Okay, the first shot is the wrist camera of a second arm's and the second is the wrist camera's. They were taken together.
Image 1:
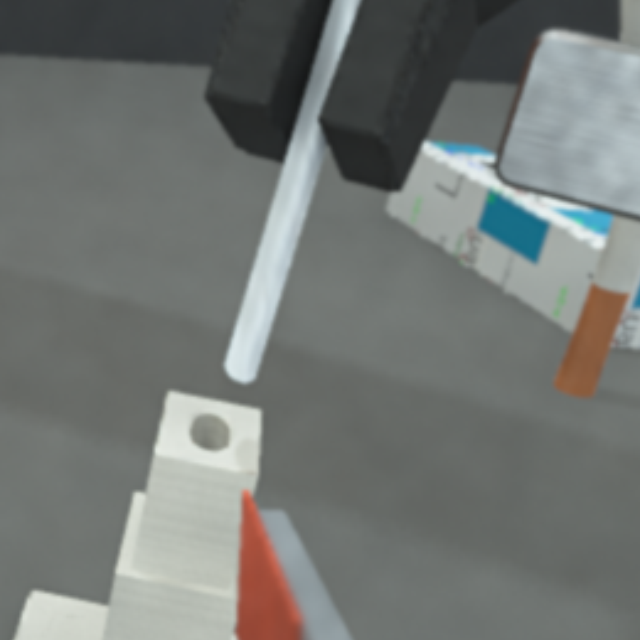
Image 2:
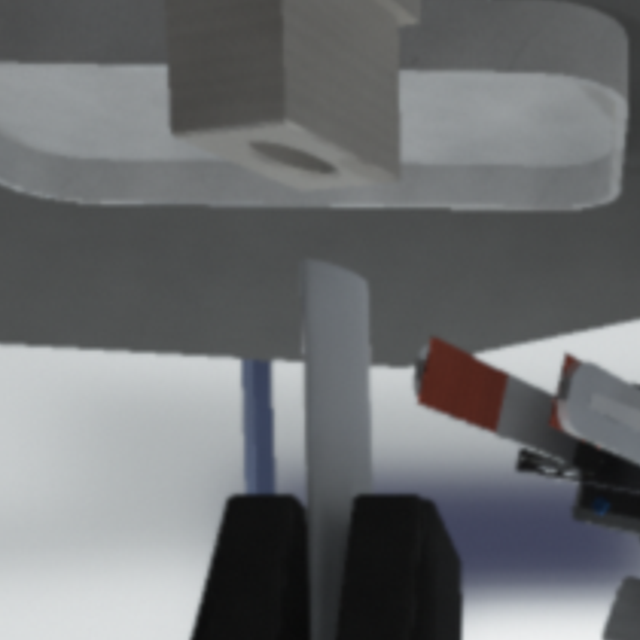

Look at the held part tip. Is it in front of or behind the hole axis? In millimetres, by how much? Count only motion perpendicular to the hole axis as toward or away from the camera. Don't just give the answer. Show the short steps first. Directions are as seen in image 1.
Image 1: tip at (240, 368), hole at (210, 429)
Image 2: tip at (335, 273), hole at (294, 161)
Let g be the gap along the axis, d the offset away from image 1's camera, and s the offset to the right in image 1
s ≈ 2.2 mm
In image 1 it looks 9.4 mm out along the axis: 0.91 g + 0.41 d = 9.4
In image 2 it looks 12.7 mm out along the axis: 0.96 g - 0.23 d - 0.15 s = 12.7
Solving: g = 12.4 mm, d = -4.7 mm
Answer: 4.7 mm in front
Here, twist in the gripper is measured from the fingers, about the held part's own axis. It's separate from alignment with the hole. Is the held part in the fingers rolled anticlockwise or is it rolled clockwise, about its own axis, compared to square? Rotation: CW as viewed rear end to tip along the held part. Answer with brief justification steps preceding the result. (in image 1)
Across its tip, its midline runs from (225, 364) to (255, 372)
Square in the fingers, that would run from (226, 363) to (254, 374)
So it's rolled about 19° anticlockwise
Answer: Anticlockwise
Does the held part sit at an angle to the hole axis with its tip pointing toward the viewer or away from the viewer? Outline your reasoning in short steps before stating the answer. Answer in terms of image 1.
If it were straight, the held part would be seen about 68° from end-on
It's seen about 74° from end-on
Its rear end leans 74 - 68 = 6° away from the viewer, so its tip points toward the viewer
Answer: Toward
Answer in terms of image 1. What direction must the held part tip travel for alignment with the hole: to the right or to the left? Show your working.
Tip at (240, 368), hole at (210, 429)
Gap along the axis ≈ 12.4 mm
Pushed straight in, it lands at (222, 445)
Its miss has a component of 14.9 px to the right
Scale that way ≈ 6.72 px/mm
Offset = 14.9 / 6.72 = 2.2 mm
Answer: Left
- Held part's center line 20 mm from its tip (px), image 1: (281, 233)
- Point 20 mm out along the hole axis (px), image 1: (239, 305)
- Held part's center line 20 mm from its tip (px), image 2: (339, 433)
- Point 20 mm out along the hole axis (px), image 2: (299, 331)
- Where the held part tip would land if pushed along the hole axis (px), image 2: (332, 171)
